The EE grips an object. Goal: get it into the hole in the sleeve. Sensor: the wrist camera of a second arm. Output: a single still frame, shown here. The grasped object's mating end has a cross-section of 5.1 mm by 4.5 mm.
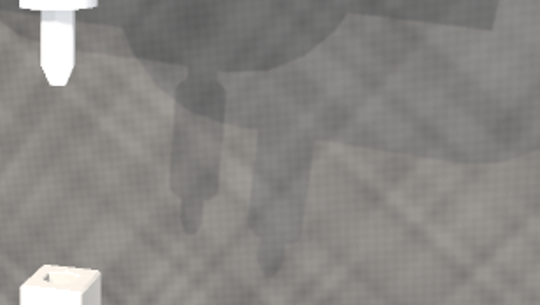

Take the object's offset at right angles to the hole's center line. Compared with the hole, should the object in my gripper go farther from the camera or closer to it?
It should go closer to the camera.
